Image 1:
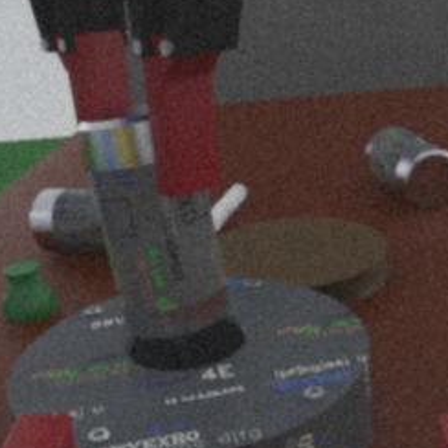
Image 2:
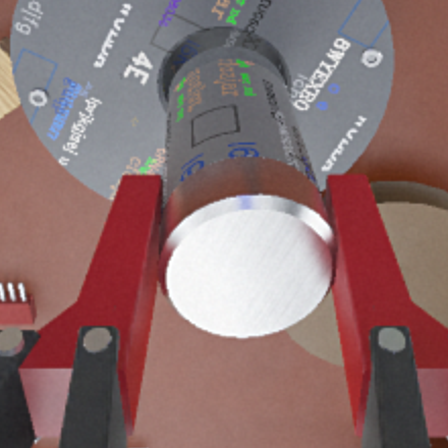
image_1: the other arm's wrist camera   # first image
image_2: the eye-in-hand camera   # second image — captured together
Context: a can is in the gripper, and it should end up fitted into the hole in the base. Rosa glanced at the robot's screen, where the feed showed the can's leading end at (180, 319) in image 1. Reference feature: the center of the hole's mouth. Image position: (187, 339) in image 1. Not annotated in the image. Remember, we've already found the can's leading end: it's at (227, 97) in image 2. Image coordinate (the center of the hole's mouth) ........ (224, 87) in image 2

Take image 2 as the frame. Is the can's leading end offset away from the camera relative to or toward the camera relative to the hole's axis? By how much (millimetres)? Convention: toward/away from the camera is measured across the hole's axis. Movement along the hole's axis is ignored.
1.0 mm toward

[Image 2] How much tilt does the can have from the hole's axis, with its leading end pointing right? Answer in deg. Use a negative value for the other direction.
-6

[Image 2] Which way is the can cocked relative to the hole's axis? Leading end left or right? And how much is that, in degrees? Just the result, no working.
6 deg left
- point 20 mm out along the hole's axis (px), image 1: (180, 290)
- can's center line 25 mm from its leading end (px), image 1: (166, 257)
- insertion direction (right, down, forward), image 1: [0.09, 0.93, 0.35]
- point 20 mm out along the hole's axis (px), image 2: (221, 119)
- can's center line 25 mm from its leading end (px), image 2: (232, 138)
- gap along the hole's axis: 8.2 mm
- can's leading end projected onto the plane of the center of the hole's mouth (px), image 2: (228, 85)
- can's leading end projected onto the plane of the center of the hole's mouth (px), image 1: (183, 339)

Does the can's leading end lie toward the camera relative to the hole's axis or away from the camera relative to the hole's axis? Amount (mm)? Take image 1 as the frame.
0.7 mm away
